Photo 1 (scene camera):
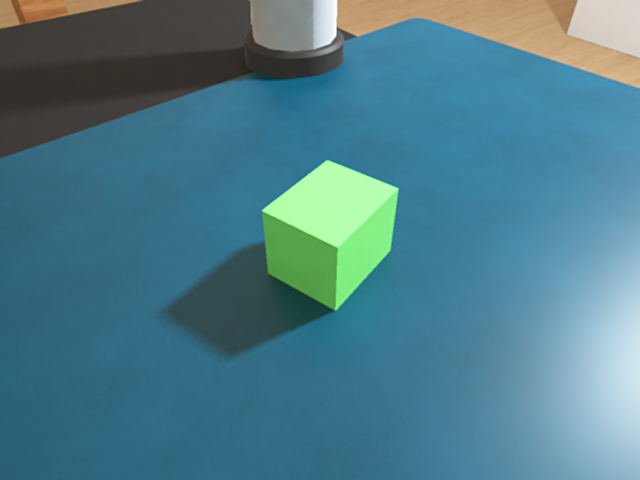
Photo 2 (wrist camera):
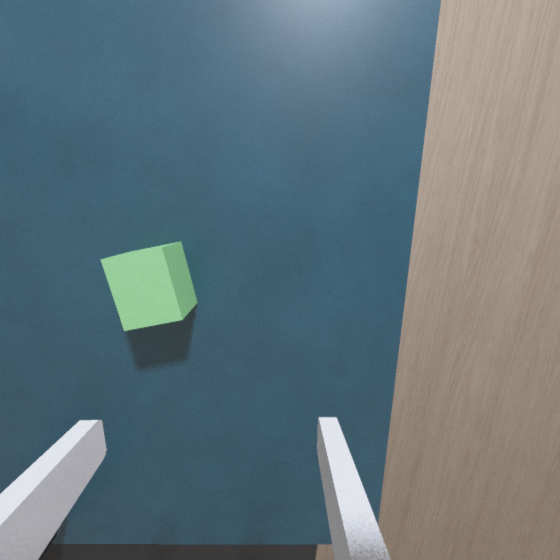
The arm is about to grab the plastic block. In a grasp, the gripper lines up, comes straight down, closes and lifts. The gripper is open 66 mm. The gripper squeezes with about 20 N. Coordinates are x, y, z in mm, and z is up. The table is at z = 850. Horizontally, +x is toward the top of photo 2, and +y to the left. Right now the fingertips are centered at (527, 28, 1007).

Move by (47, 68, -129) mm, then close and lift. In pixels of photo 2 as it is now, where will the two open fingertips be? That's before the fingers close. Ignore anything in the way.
(99, 242) and (195, 241)

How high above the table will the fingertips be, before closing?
28 mm

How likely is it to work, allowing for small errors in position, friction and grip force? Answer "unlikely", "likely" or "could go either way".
unlikely
